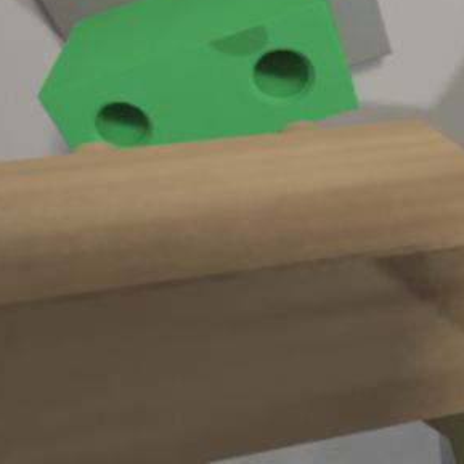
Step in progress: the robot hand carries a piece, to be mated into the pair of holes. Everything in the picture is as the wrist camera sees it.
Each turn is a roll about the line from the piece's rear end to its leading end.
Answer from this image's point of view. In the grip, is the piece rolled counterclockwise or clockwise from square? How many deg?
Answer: 2 deg counterclockwise
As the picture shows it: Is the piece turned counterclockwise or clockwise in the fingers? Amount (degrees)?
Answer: 2 deg counterclockwise
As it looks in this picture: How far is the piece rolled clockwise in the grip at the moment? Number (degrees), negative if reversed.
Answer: -2
